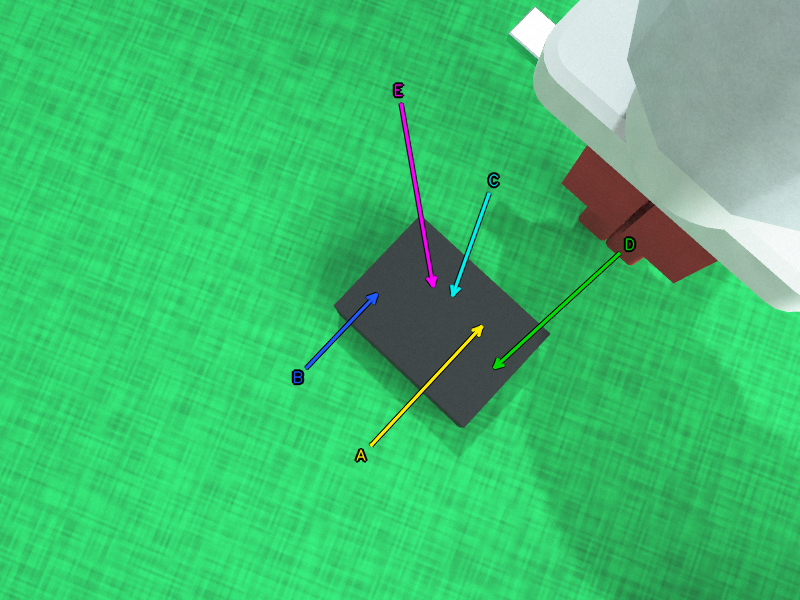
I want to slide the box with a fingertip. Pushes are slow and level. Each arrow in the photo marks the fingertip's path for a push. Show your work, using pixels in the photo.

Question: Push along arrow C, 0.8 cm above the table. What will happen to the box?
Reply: Center of mass: (440, 323)
Path: (488, 193) to (452, 294)
Looking along the push, its line passes 0.1 cm left of the center of mass.
That leaves almost no lever to turn it.
Answer: It slides along with almost no turn.
